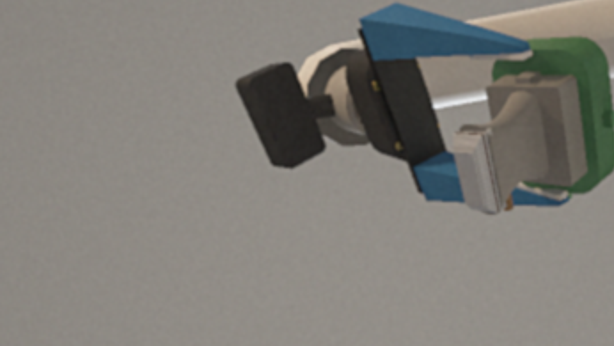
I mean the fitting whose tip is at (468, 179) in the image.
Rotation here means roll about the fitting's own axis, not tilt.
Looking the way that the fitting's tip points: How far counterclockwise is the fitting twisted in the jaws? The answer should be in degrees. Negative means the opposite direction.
6
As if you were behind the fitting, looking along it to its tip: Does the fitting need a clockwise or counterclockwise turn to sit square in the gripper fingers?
clockwise
